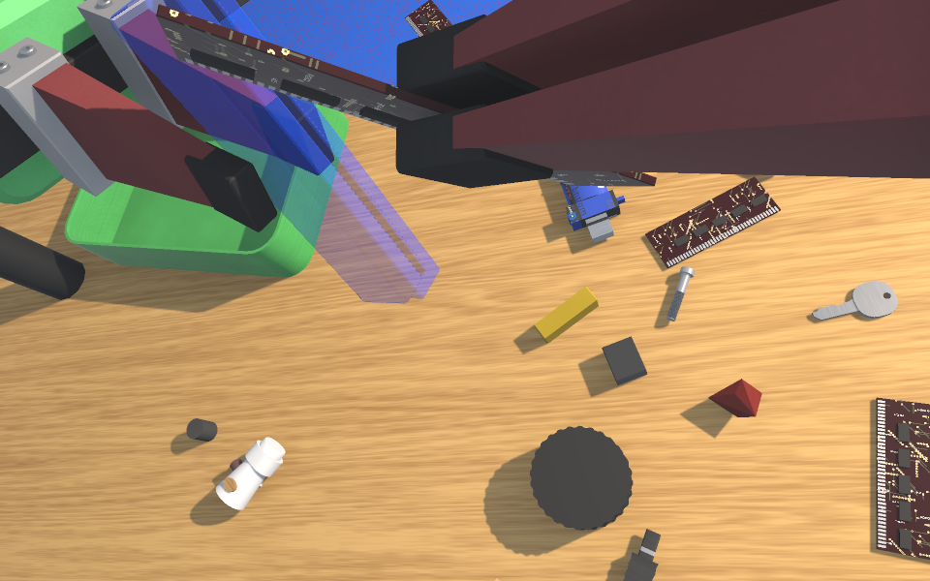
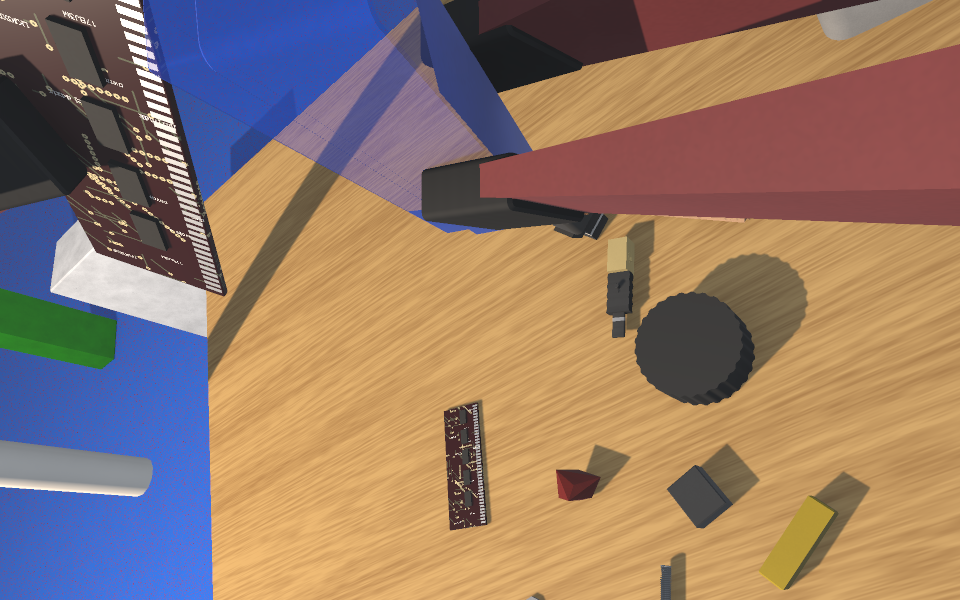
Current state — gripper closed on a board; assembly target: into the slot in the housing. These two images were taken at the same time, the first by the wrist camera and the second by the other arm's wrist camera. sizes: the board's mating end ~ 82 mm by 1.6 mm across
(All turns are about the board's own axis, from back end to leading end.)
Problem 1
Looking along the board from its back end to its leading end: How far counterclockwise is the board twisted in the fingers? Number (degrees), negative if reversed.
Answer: -11.7
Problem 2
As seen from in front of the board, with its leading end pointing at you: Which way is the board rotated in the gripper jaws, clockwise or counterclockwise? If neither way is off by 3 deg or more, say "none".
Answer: Counterclockwise
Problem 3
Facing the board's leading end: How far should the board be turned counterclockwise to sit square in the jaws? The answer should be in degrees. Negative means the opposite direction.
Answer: -11.7
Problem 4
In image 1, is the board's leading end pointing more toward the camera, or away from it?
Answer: Away
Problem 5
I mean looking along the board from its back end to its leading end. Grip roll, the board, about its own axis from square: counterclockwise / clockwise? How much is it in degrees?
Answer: Clockwise, 11.7 deg
